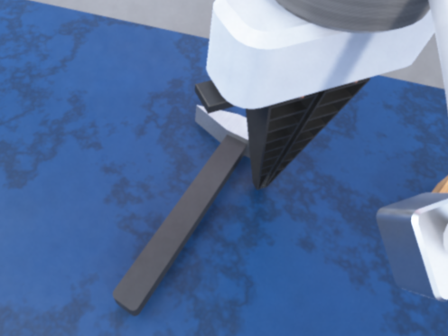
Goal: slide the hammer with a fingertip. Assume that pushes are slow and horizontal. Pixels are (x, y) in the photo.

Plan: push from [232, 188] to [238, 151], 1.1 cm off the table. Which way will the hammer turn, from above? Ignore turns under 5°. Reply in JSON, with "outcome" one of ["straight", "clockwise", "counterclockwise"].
{"outcome": "clockwise"}
